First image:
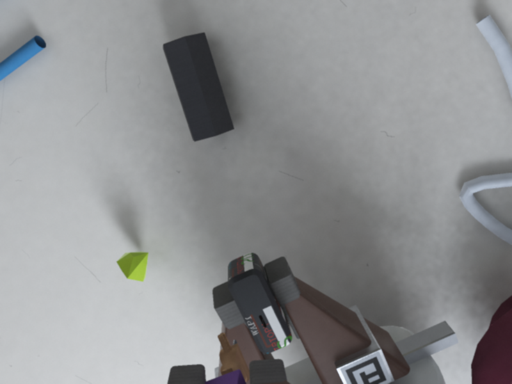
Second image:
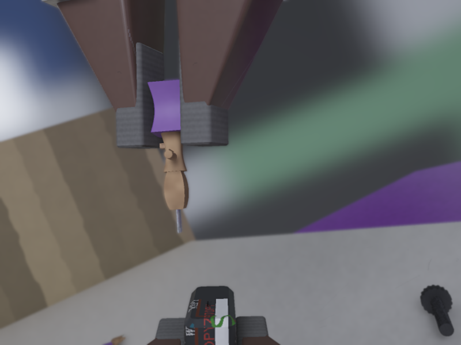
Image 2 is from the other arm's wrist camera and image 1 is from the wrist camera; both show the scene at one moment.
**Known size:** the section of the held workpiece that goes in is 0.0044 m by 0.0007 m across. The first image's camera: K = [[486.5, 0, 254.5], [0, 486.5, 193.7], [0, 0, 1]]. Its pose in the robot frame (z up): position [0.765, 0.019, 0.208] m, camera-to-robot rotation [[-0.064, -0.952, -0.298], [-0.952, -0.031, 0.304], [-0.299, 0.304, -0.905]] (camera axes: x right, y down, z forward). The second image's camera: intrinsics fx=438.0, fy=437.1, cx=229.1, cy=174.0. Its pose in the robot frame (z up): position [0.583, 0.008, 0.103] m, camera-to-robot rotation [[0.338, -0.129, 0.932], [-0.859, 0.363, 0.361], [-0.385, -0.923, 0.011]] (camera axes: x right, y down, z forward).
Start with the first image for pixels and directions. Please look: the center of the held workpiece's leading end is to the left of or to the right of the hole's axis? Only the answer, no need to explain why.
Left
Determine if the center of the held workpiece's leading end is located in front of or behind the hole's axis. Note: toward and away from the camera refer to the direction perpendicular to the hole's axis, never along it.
In front
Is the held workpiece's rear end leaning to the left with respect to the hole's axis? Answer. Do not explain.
Yes
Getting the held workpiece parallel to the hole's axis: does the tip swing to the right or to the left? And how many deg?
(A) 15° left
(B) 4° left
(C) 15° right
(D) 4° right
B
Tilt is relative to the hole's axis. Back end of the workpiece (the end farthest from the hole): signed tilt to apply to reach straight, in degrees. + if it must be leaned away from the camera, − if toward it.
2°
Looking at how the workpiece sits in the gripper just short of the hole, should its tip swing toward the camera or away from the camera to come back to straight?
Its tip should swing 2° toward the camera.
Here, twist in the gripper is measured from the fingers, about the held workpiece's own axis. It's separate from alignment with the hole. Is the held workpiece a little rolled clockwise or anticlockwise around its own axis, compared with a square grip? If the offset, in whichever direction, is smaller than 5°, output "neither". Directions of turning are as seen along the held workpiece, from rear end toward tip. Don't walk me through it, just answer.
Anticlockwise
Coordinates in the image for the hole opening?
(262, 321)
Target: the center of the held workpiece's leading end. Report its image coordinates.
(237, 345)
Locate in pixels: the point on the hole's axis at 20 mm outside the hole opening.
(267, 352)
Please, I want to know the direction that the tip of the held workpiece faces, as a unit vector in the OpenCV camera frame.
[0.02, -0.16, 0.99]
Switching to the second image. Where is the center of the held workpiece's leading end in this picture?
(179, 232)
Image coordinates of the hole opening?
(209, 303)
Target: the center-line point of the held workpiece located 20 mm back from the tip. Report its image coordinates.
(174, 155)
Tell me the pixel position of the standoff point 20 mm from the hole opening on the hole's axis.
(207, 223)
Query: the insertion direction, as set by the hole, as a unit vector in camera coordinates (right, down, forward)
[0.02, 1.00, 0.02]
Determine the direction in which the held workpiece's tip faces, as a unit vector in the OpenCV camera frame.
[0.08, 1.00, -0.04]
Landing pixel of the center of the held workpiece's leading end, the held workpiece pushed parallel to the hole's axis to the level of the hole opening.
(181, 298)
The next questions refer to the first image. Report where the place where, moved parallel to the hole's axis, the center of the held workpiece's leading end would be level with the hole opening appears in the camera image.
(236, 318)
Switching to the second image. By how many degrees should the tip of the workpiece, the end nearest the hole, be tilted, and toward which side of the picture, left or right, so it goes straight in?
3° to the left
